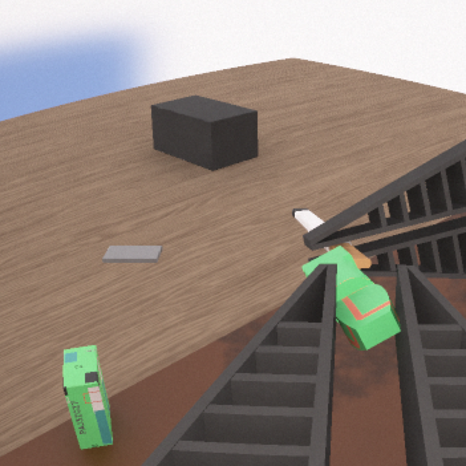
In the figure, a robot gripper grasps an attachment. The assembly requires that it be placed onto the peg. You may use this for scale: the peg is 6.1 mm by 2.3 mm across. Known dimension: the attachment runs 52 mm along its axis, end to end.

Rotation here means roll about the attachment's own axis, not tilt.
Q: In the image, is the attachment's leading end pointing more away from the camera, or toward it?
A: away
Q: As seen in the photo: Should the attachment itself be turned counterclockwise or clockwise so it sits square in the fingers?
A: clockwise
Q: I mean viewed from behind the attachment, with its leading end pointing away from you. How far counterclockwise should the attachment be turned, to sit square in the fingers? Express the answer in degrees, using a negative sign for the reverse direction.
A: -28
